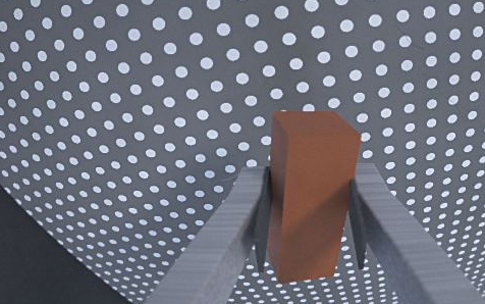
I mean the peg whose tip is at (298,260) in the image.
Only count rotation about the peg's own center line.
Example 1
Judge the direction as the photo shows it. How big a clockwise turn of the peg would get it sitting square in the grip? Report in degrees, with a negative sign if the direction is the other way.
16.2
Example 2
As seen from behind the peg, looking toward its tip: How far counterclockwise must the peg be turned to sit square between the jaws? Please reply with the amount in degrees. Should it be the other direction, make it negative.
-16.2
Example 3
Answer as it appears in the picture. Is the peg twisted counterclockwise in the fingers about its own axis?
Yes
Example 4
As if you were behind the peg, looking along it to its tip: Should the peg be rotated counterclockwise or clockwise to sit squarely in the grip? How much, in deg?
Clockwise, 16.2°
